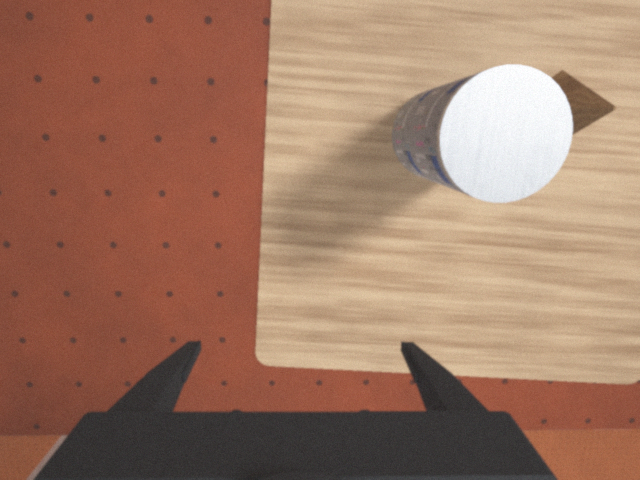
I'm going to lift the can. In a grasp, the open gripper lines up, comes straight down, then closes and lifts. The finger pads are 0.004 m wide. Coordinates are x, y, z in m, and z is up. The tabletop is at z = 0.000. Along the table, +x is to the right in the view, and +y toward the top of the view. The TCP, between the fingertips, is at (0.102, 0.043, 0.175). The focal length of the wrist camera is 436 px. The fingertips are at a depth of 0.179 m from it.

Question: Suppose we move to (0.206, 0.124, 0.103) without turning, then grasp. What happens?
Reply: It's held firmly, and lifts cleanly.

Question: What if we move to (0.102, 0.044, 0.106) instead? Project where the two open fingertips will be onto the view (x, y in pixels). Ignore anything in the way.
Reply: (229, 284) and (374, 286)

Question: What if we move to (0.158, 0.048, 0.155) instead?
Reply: (335, 311) and (512, 312)

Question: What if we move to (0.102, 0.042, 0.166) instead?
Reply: (206, 336) and (395, 337)

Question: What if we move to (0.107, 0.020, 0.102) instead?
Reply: (241, 321) and (380, 322)
